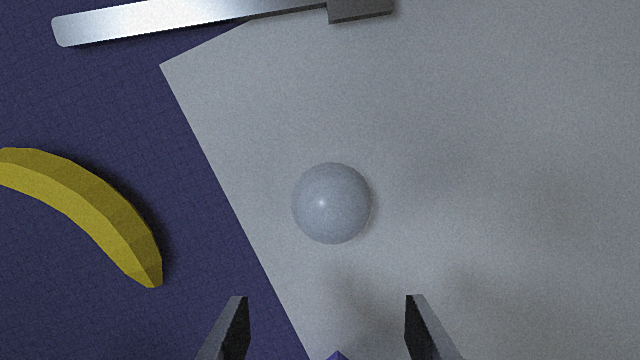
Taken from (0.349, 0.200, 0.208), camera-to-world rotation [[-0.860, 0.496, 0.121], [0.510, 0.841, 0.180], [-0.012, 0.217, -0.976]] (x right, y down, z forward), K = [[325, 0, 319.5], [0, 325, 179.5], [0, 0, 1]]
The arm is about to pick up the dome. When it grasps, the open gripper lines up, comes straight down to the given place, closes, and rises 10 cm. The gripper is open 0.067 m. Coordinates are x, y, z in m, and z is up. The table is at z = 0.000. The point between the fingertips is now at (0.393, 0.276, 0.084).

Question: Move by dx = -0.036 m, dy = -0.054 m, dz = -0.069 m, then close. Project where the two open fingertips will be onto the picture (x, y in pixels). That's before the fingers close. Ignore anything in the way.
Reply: (274, 149) and (387, 147)

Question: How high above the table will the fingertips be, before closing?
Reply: 0.015 m

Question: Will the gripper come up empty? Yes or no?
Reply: Yes

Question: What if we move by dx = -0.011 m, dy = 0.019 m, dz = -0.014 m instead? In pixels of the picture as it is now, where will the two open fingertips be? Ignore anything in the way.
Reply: (296, 319) and (435, 318)

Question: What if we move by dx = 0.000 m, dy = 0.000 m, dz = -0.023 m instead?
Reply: (259, 289) and (393, 288)
